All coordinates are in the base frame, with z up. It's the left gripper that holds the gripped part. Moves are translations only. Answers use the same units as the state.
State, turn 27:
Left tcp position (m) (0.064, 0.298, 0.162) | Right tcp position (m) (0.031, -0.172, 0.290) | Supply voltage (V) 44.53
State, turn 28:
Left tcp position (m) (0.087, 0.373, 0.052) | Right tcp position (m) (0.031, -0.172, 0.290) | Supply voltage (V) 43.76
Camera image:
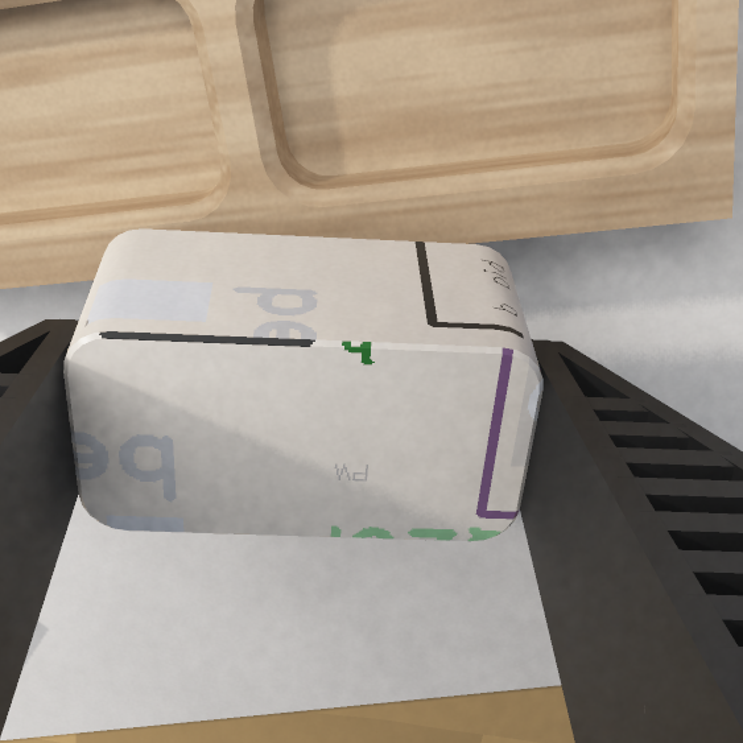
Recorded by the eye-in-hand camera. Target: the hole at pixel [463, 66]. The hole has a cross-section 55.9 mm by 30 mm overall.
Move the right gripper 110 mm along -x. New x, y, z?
(-0.079, -0.172, 0.290)
